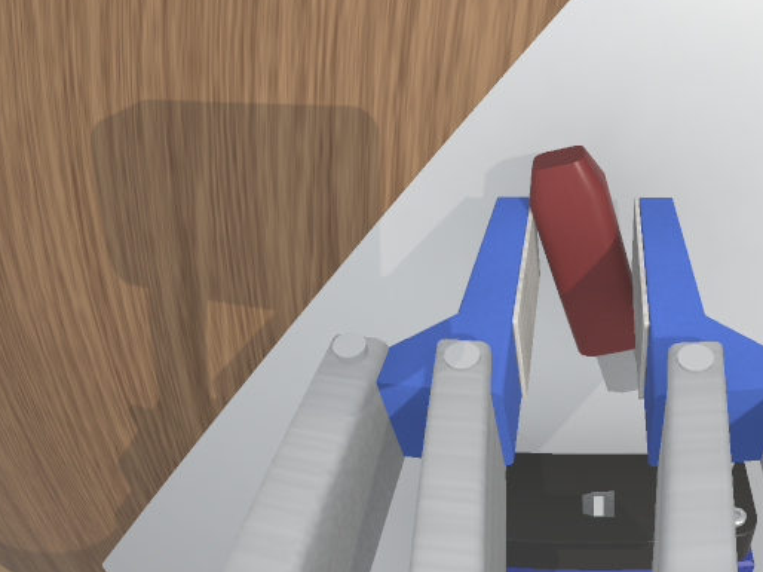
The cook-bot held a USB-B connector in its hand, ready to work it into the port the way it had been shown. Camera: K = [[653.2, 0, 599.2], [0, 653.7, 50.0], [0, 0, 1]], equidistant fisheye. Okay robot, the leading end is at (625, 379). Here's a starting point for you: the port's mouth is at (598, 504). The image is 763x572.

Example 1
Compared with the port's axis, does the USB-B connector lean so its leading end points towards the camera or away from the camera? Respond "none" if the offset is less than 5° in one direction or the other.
none
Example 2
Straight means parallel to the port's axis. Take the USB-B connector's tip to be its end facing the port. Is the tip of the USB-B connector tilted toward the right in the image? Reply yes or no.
yes
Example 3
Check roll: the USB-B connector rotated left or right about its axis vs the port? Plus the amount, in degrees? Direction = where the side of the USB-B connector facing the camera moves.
0°
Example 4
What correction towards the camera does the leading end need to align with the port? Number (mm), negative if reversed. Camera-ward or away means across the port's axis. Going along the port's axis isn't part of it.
+0.3
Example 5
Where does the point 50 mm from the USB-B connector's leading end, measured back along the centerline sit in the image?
(560, 165)
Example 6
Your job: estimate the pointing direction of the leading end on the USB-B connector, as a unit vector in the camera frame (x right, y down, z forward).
[0.24, 0.94, 0.24]
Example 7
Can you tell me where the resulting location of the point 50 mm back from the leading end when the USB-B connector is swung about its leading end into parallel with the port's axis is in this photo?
(631, 156)
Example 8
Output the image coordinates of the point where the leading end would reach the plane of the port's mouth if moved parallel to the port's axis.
(621, 503)
